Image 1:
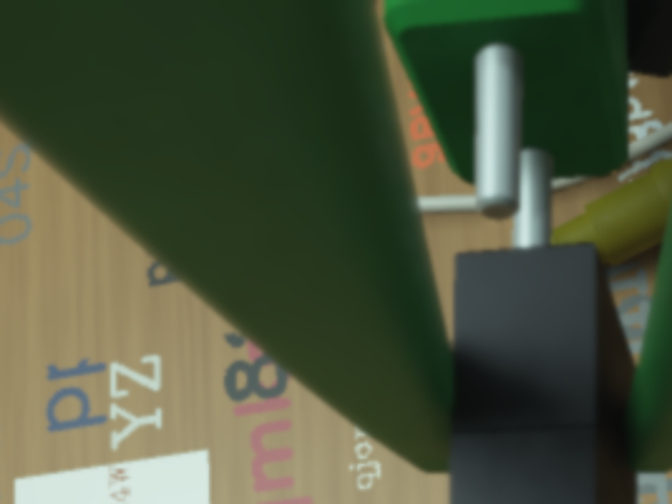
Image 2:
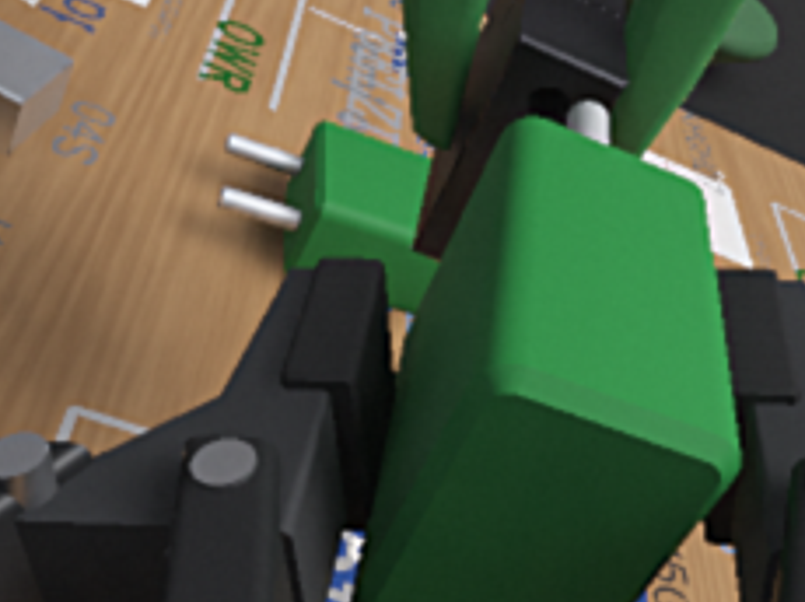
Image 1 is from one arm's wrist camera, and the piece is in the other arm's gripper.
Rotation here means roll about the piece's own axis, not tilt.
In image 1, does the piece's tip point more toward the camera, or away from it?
toward
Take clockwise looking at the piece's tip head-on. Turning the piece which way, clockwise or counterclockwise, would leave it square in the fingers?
clockwise
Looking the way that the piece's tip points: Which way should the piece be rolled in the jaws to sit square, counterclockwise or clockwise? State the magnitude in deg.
counterclockwise, 24°
